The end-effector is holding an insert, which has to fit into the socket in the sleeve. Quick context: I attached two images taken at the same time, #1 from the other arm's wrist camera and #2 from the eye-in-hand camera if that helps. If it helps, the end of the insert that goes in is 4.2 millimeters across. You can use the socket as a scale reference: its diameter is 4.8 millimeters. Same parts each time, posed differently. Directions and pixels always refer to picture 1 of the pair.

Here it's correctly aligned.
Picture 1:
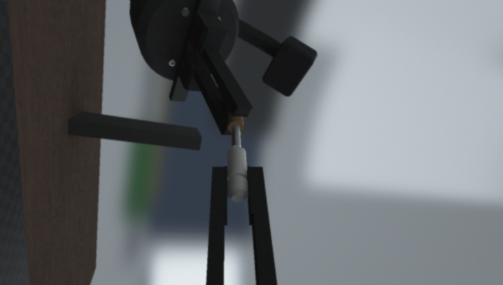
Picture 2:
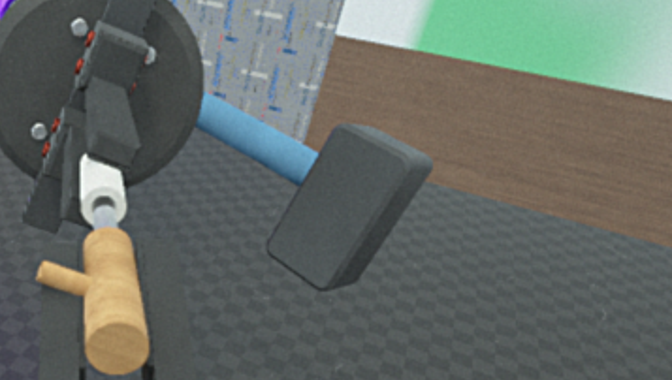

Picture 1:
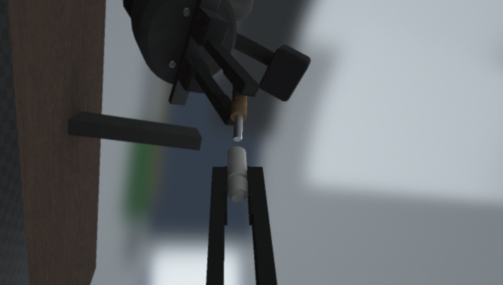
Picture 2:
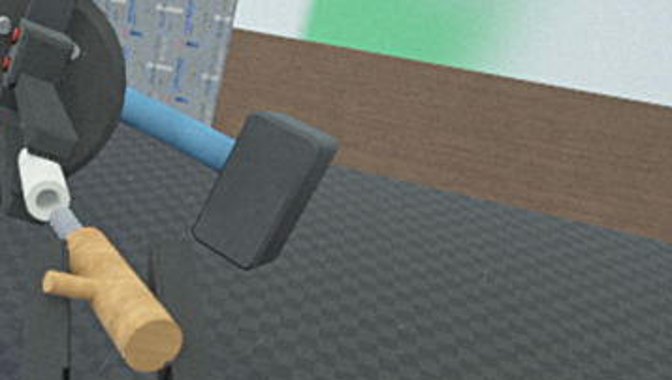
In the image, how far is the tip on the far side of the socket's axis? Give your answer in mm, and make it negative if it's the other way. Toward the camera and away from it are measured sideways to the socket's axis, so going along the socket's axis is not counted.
-1.1

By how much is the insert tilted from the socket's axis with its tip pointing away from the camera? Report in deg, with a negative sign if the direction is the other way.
9.4
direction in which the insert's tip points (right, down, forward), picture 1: [-0.07, 0.84, -0.53]

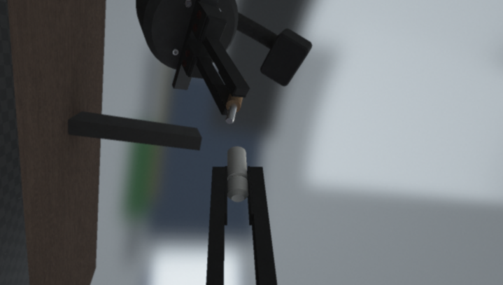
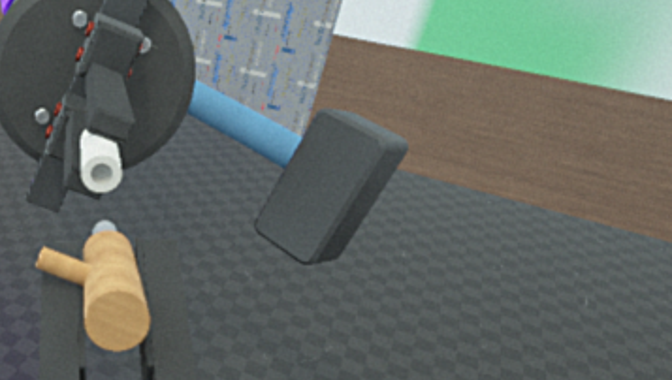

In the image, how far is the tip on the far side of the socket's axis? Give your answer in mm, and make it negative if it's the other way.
-1.2

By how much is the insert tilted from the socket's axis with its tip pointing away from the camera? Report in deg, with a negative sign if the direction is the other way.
-4.3
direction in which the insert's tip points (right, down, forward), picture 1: [-0.18, 0.69, -0.70]

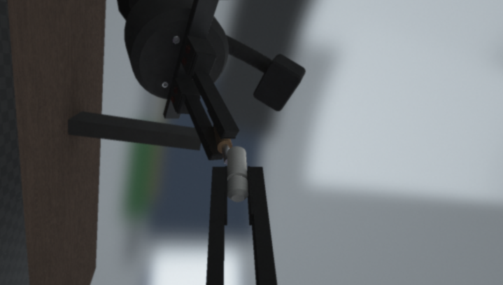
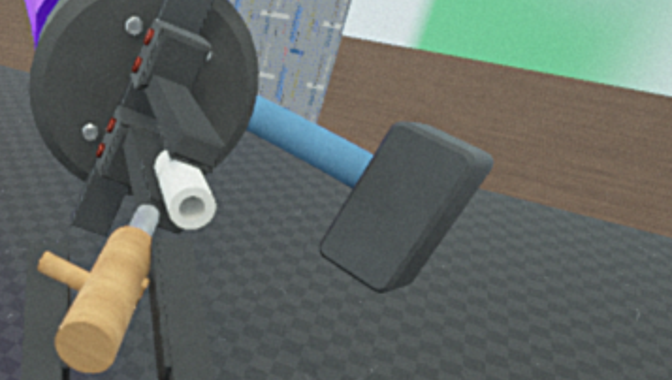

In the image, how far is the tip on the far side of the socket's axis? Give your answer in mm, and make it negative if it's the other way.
7.1

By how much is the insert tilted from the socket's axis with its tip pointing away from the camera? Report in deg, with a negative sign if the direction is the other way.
-15.0
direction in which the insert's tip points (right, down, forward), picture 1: [0.11, 0.54, -0.83]
